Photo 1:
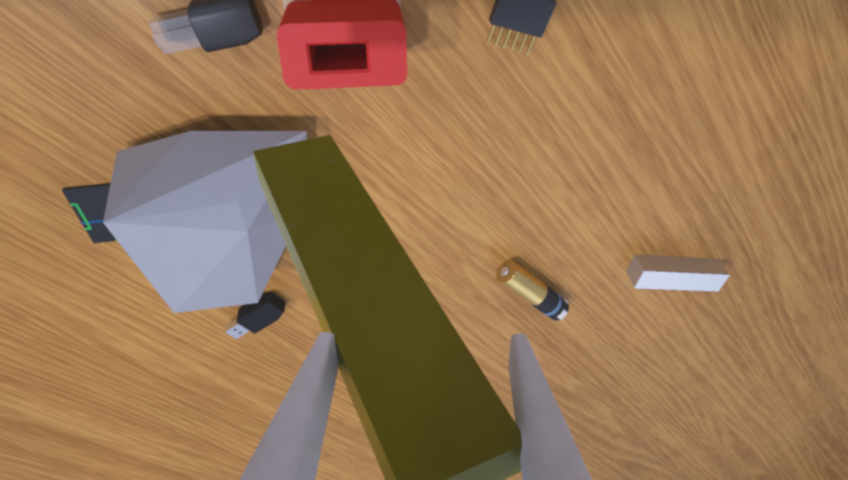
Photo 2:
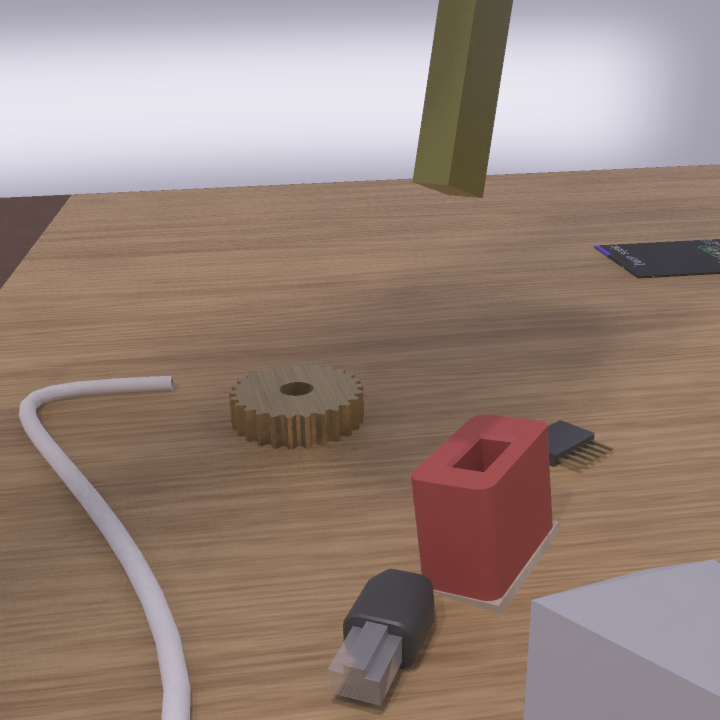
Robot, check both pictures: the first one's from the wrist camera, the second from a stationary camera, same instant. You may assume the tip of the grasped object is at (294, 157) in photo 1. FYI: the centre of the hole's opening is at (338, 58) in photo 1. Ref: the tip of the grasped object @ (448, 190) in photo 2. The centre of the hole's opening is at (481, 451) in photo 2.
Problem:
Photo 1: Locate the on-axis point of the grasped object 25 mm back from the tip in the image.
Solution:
(325, 217)

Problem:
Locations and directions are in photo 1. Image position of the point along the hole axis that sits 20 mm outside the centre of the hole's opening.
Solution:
(337, 79)

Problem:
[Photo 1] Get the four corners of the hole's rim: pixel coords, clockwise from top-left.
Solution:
(308, 46), (366, 44), (367, 70), (312, 72)

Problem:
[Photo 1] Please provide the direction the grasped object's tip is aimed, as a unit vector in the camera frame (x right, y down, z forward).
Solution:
[-0.43, -0.60, 0.67]

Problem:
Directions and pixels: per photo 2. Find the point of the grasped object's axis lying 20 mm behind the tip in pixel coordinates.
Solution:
(462, 99)

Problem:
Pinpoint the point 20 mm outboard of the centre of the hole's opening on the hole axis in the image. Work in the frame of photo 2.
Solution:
(475, 379)

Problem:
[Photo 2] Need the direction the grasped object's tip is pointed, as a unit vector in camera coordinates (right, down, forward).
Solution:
[-0.14, 0.99, 0.09]

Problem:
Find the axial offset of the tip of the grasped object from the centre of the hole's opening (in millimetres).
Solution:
69

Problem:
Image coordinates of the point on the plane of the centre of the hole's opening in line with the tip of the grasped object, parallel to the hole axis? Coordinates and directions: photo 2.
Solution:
(471, 468)

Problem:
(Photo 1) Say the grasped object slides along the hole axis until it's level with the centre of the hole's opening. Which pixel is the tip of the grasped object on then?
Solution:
(311, 63)

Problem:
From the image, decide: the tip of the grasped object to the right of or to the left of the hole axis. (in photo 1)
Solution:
left

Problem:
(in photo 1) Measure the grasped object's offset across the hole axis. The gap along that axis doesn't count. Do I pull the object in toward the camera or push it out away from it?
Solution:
Pull it in toward the camera, 4 mm.

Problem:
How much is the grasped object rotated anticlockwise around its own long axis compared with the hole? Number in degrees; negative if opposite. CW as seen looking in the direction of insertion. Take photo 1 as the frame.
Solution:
0

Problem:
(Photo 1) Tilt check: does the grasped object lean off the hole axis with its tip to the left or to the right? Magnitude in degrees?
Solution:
20° left

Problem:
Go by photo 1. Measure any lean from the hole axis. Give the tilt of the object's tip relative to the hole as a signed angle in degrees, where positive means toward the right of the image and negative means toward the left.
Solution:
-20°

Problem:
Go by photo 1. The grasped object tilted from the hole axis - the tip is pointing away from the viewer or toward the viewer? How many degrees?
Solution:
1° toward
